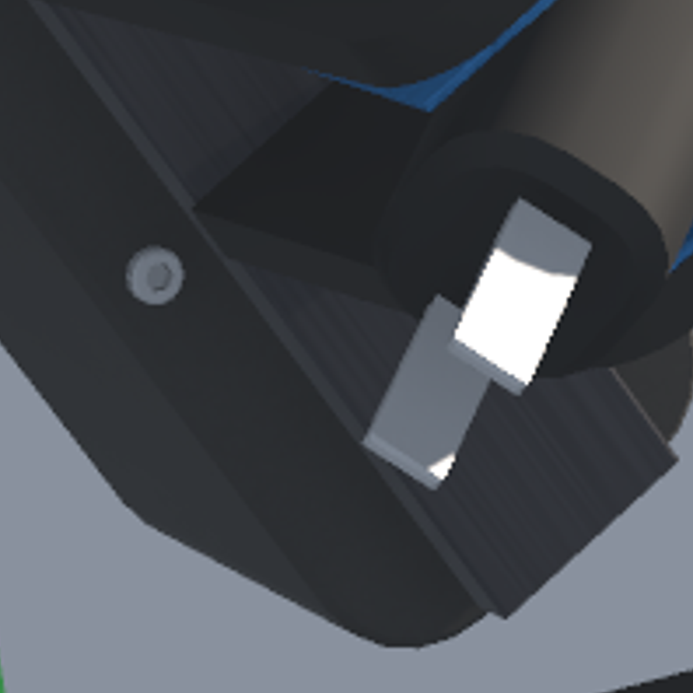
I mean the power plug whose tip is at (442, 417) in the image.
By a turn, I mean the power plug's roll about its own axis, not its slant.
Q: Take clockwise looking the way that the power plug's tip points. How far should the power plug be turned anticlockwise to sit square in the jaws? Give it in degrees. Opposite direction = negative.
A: +26.9
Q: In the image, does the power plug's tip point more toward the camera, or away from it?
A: toward
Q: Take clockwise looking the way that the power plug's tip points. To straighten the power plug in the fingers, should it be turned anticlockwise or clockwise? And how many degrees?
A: anticlockwise, 26.9 deg
